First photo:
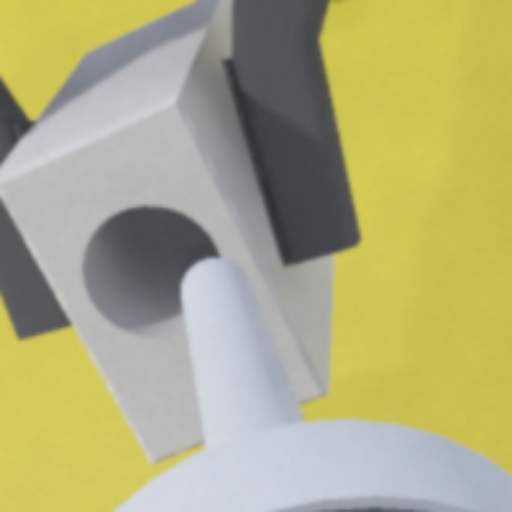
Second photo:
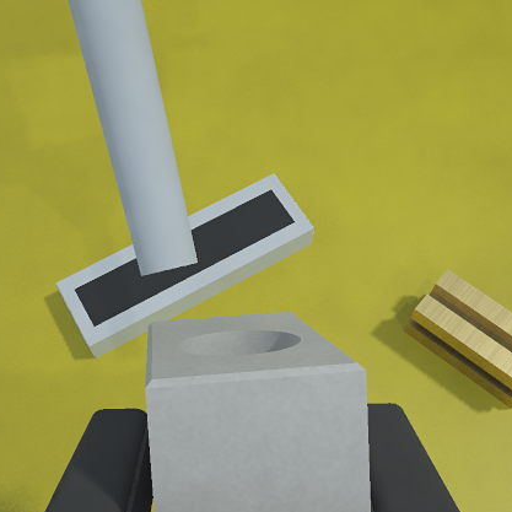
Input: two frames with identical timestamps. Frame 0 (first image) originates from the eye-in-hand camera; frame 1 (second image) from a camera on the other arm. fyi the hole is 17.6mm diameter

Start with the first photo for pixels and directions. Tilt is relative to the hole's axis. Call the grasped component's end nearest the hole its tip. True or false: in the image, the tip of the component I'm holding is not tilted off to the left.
False

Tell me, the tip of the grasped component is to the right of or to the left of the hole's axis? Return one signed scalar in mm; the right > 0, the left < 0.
7.8

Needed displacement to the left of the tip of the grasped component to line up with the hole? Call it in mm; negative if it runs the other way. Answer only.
7.8

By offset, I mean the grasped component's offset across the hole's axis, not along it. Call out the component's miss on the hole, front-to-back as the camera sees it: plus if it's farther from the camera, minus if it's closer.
-4.5 mm

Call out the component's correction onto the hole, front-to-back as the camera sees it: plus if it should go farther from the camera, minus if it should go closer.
+4.5 mm

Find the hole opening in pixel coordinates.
[152, 272]

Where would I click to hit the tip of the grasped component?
[216, 290]

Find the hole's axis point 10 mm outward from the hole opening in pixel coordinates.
[141, 303]

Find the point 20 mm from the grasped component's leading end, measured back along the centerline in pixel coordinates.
[236, 365]

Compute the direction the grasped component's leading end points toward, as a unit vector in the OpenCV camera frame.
[-0.14, -0.41, 0.90]

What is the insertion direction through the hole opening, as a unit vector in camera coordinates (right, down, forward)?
[0.06, -0.40, 0.92]

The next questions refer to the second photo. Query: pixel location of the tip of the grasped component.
[169, 269]

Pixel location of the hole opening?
[238, 342]

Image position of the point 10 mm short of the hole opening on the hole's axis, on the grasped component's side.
[234, 271]

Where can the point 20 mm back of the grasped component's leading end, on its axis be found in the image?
[135, 128]

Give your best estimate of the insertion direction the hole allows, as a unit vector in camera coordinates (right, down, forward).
[0.06, 0.99, 0.13]

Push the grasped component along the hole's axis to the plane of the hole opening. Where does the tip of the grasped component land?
[174, 344]

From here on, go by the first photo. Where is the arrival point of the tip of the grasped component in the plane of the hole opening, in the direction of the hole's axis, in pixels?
[223, 258]

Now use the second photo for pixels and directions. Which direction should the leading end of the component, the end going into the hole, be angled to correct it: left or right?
left

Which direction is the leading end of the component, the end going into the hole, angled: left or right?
right
